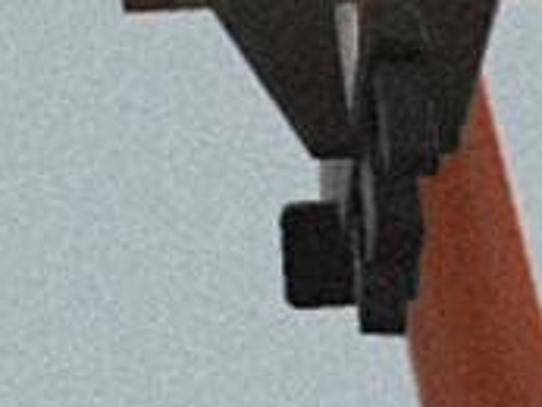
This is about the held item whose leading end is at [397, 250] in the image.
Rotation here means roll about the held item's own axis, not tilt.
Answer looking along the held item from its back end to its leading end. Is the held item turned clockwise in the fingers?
No
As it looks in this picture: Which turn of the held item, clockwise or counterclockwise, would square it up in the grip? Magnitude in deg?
Counterclockwise, 8°
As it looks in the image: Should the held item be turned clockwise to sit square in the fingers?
No
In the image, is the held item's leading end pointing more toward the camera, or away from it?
Toward
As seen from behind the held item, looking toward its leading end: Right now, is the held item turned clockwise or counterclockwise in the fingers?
Counterclockwise
